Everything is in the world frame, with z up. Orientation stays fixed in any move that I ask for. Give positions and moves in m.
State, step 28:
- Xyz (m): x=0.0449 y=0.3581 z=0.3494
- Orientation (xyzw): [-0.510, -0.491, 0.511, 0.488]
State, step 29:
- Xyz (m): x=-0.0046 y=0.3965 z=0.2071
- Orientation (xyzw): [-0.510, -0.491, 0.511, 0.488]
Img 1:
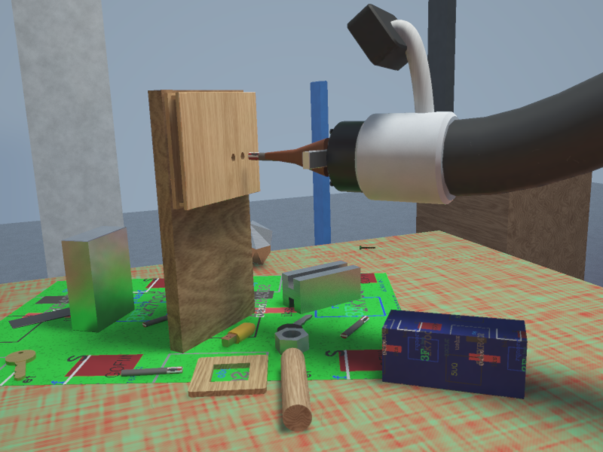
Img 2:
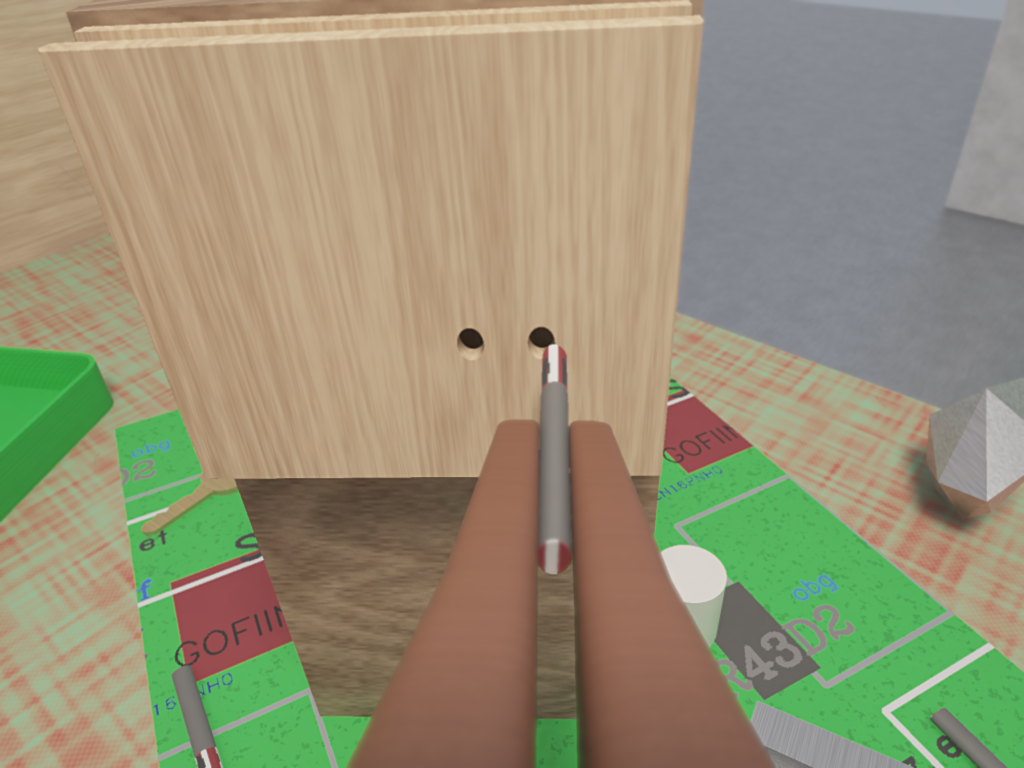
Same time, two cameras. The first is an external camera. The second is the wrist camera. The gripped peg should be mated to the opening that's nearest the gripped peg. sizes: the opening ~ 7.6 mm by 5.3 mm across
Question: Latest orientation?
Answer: [-0.510, -0.491, 0.511, 0.488]
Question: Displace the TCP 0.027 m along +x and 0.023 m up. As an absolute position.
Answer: x=0.0224 y=0.3965 z=0.2301
